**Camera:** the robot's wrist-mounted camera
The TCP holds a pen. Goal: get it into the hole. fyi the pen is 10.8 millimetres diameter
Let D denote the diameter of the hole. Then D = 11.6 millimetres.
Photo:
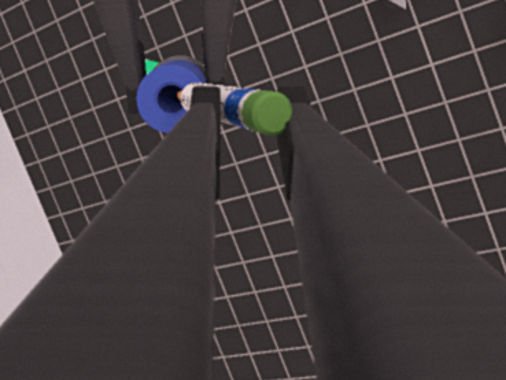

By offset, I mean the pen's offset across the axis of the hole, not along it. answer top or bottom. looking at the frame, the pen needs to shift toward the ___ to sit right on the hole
bottom
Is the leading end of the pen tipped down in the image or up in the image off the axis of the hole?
Down
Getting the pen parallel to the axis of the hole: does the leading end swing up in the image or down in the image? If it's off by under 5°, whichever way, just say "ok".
ok
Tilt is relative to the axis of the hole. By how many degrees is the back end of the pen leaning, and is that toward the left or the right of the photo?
19°, toward the right.
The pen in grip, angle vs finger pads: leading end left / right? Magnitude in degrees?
20° left
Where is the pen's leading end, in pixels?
[177, 94]
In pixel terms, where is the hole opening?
[171, 99]
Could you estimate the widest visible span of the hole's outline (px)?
29
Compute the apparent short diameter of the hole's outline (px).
29
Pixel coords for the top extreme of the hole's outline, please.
[171, 85]
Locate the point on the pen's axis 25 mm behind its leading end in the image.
[196, 98]
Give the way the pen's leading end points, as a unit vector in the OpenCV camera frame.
[-0.35, -0.06, 0.94]
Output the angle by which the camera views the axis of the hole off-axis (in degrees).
8
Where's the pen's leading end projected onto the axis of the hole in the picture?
[170, 100]
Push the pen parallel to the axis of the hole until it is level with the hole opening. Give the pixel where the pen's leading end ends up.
[178, 93]
